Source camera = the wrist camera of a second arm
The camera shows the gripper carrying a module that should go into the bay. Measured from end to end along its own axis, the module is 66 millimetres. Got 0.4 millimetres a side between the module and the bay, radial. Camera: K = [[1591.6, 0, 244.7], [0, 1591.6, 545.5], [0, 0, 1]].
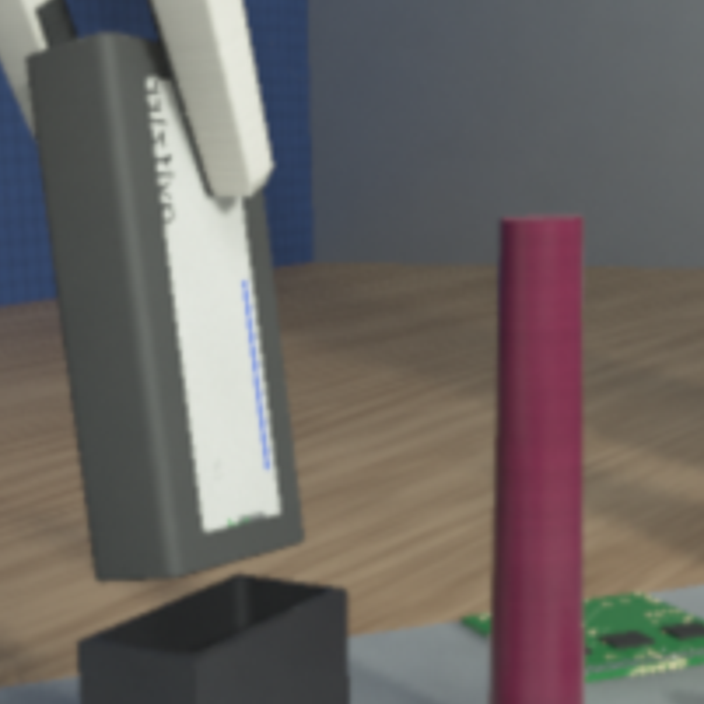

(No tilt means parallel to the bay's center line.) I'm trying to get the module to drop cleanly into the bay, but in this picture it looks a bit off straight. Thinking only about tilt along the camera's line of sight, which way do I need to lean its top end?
Toward the camera

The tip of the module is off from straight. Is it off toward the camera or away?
toward

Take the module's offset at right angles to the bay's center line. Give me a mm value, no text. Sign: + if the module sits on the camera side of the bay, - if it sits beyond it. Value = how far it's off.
-10

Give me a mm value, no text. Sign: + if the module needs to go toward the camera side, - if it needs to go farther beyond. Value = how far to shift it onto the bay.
10

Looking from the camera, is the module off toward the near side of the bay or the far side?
Far side

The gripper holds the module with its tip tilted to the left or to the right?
The tip is tilted to the right.

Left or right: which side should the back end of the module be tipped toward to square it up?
Right

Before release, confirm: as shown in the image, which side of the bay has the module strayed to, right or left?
Left

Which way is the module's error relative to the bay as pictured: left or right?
Left
